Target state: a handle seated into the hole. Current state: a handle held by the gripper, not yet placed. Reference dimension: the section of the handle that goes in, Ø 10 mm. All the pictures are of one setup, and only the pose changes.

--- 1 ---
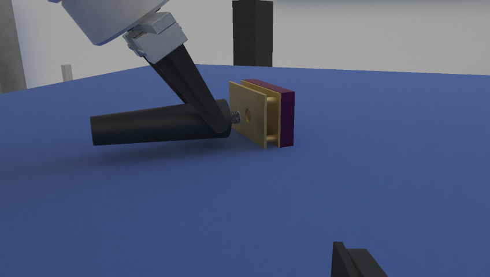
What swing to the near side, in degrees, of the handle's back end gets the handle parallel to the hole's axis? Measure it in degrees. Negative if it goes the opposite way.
+1
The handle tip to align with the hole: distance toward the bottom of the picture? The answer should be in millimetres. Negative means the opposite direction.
-0.1
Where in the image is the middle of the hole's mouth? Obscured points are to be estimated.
(247, 115)
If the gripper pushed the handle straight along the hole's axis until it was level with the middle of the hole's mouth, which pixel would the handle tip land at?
(248, 115)
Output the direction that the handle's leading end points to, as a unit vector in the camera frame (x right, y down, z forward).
[0.92, -0.11, 0.37]
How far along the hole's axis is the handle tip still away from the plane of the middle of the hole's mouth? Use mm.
8.4 mm

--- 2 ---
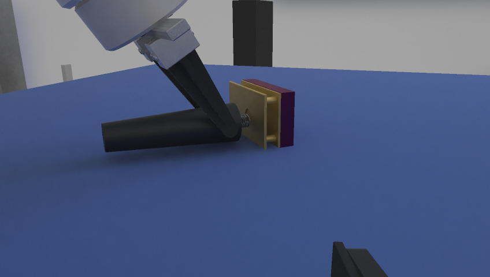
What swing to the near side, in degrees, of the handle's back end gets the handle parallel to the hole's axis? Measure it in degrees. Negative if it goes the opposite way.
0
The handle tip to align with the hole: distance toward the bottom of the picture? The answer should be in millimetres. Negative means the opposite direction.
-3.5
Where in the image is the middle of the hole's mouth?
(247, 115)
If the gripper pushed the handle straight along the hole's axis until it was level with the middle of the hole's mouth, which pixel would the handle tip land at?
(249, 120)
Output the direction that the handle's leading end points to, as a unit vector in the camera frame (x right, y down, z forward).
[0.92, -0.13, 0.38]
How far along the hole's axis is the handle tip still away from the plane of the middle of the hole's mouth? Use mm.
1.8 mm

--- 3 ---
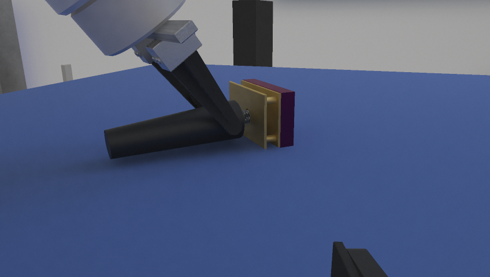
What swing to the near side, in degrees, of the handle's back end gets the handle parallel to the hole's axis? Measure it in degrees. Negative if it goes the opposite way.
-3
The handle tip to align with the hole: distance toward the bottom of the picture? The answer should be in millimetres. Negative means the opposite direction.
-0.7
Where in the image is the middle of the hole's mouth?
(247, 115)
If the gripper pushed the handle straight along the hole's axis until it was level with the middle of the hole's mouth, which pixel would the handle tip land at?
(249, 116)
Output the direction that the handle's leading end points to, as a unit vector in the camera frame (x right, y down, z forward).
[0.88, -0.20, 0.43]
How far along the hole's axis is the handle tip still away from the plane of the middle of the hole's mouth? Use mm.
0.6 mm

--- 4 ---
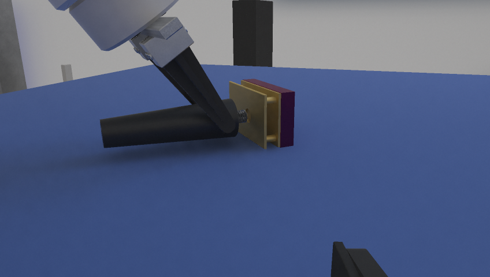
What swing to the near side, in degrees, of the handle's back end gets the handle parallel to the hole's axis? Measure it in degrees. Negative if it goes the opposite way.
+1
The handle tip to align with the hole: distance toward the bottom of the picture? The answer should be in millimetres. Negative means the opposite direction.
-0.1
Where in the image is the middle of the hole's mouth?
(247, 115)
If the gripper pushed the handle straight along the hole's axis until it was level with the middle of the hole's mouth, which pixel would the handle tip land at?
(247, 115)
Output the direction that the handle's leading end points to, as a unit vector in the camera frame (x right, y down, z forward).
[0.92, -0.14, 0.36]
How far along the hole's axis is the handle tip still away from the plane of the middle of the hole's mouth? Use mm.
2.2 mm
